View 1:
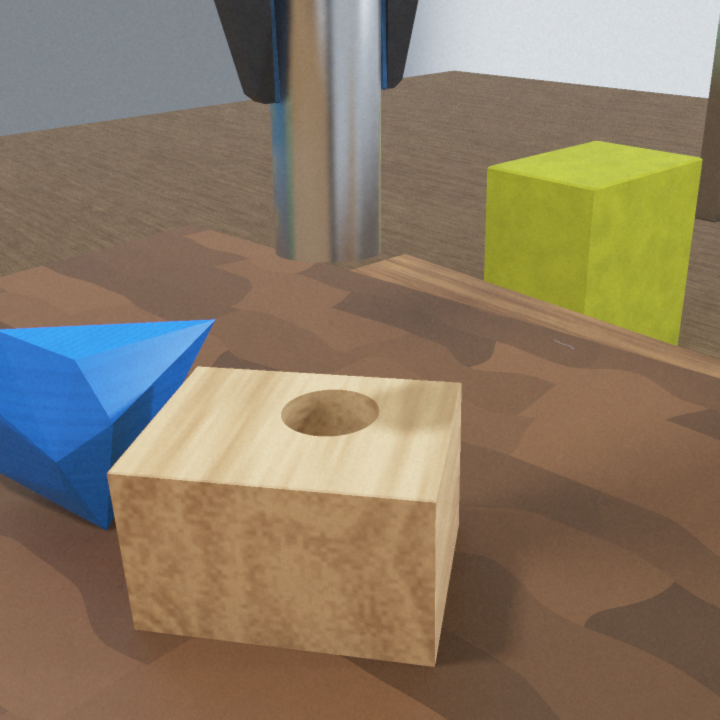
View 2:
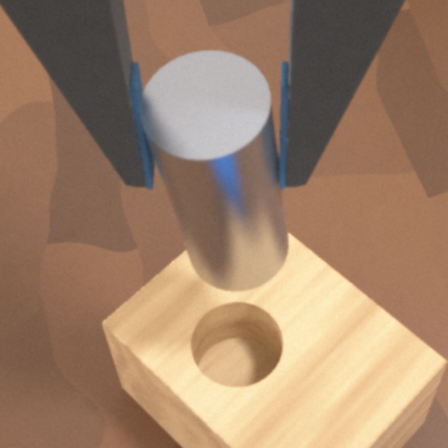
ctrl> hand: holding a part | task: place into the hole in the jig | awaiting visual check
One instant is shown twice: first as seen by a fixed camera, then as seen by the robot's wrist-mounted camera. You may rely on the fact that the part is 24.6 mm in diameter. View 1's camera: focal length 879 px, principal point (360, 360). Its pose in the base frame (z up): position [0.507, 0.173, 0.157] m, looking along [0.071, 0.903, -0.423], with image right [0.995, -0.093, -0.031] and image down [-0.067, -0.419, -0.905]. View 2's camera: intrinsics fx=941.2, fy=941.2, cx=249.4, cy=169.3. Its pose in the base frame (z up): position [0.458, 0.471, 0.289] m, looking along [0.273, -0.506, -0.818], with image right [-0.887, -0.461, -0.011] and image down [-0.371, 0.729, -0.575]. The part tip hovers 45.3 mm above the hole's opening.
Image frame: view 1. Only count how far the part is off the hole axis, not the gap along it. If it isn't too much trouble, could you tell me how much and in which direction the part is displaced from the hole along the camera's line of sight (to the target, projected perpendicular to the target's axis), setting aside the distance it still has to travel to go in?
5.0 mm toward the camera
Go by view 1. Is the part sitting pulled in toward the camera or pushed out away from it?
Pulled in toward the camera, 5.0 mm.
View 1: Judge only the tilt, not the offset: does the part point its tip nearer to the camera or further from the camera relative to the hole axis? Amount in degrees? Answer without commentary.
Nearer, 6 degrees
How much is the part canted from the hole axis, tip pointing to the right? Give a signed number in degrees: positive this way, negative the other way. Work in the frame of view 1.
-2
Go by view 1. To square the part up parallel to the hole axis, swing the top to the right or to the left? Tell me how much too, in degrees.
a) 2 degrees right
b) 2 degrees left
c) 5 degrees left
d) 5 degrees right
b
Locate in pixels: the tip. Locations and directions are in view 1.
(328, 251)
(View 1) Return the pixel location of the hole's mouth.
(330, 411)
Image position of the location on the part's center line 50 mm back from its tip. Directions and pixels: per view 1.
(323, 23)
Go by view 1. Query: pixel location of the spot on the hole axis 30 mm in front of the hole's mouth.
(324, 304)
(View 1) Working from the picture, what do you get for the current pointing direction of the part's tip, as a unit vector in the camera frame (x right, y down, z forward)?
[0.01, 0.95, 0.32]
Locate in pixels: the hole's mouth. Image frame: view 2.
(237, 343)
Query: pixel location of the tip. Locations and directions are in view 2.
(238, 244)
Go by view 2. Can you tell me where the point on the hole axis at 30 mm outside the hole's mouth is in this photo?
(234, 293)
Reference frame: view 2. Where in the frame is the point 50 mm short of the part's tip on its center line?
(212, 133)
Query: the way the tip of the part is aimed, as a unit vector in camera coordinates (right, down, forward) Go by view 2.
[0.09, 0.50, 0.86]
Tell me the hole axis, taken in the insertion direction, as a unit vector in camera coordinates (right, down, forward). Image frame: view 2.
[0.01, 0.58, 0.82]
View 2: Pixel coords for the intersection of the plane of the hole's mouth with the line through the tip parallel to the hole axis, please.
(241, 326)
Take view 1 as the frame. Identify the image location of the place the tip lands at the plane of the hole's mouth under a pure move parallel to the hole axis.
(336, 420)
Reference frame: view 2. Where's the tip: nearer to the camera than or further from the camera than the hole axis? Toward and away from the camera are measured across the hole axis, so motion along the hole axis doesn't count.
Further
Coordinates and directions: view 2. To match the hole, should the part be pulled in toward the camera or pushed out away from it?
Pulled in
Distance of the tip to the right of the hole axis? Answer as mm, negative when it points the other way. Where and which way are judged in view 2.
1.5
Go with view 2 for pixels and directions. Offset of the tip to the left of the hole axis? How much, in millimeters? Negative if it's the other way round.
-1.5
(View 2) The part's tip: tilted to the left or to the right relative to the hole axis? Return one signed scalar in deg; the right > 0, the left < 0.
5
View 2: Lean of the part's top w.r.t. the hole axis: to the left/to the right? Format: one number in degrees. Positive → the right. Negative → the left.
-5
